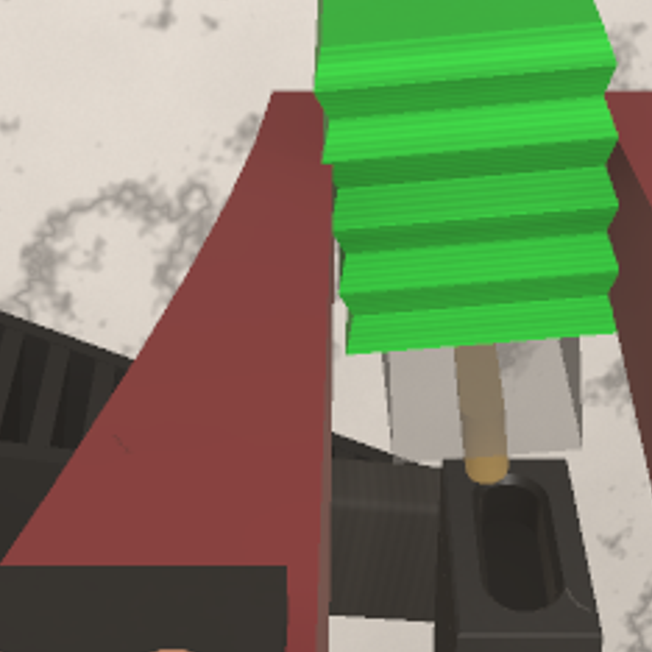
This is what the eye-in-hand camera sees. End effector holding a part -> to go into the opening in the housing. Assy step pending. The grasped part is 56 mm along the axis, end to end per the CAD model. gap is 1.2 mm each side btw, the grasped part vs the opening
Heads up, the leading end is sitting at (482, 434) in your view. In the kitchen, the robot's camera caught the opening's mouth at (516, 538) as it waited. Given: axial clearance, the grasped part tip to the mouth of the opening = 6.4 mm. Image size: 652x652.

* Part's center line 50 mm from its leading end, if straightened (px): (507, 23)
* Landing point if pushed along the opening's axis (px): (479, 478)
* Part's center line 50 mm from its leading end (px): (453, 27)
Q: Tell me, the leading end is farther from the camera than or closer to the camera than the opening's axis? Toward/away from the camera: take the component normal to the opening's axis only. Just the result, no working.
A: Farther
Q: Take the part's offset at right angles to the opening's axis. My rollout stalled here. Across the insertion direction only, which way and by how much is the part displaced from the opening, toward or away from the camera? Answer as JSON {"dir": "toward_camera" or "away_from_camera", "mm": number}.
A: {"dir": "away_from_camera", "mm": 9.0}
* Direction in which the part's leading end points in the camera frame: [0.10, 0.88, 0.47]
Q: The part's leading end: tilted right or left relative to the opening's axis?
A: Right
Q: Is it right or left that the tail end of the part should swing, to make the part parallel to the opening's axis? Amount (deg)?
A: Right, 6°
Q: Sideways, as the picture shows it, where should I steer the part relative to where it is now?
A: Further right
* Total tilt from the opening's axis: 6°
